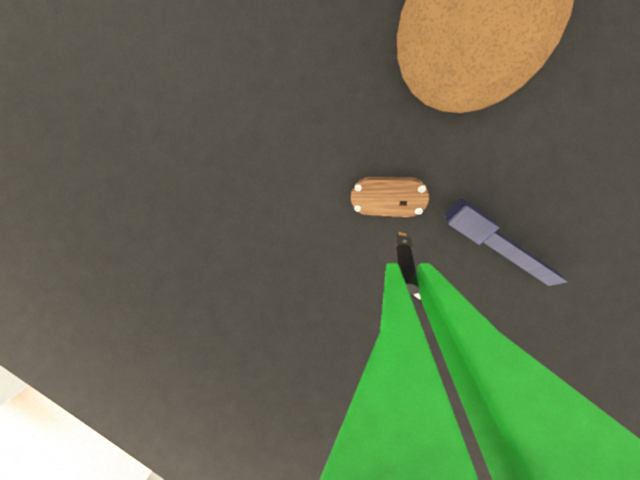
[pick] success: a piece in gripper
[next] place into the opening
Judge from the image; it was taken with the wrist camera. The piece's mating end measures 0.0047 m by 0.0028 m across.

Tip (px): [402, 234]
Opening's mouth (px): [403, 203]
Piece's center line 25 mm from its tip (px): [404, 252]
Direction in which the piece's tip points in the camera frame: [0.23, -0.41, 0.88]
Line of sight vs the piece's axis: 23 deg
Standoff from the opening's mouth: 28.3 mm
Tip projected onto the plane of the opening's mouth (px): [401, 217]
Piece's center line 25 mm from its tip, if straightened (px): [402, 254]
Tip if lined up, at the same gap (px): [404, 218]

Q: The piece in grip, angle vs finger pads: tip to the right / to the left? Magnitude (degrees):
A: Right, 8 deg

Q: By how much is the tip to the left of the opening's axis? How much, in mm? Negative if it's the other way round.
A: 1.9

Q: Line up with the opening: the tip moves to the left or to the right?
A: Right

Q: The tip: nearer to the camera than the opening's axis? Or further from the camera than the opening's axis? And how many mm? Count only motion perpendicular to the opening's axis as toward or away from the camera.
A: Further, 10.7 mm

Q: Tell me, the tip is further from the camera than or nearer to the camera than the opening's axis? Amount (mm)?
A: Further, 10.7 mm

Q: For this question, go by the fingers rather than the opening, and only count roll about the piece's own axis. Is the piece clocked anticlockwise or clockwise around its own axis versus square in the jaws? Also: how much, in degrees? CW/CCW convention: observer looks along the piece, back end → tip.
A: Hard to tell from this view: probably between 26 deg clockwise and 11 deg anticlockwise. I'd look again from closer, or from another side.

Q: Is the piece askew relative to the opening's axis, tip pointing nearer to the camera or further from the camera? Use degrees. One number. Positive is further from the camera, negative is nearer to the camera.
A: 3

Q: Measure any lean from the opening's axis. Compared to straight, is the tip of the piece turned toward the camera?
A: No

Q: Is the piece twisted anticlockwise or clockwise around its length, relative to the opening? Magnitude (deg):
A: Can't tell exactly from this view: somewhere between 15 deg clockwise and 23 deg anticlockwise. I'd look again from closer, or from another side.
